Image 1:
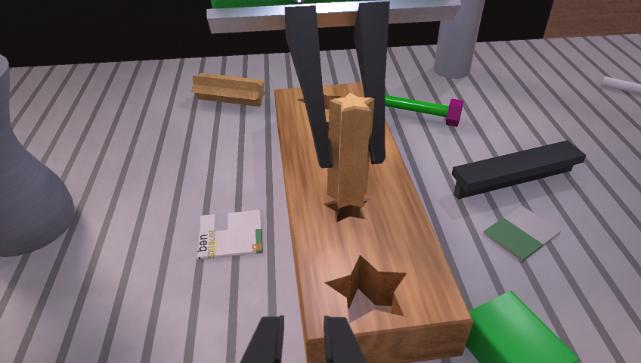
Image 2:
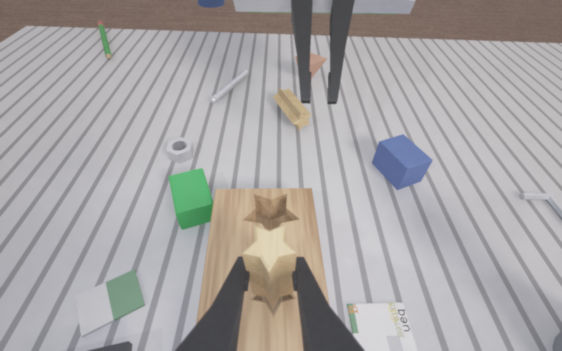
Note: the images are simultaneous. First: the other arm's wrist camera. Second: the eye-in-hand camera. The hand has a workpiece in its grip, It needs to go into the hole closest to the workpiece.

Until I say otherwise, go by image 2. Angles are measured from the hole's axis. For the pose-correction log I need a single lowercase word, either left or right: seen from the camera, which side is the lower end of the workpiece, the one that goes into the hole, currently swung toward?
right
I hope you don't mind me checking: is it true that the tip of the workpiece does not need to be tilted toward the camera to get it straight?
No
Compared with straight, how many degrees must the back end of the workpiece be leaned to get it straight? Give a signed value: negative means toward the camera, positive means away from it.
+6°
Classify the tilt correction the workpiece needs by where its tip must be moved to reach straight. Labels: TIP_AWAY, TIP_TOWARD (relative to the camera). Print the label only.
TIP_TOWARD
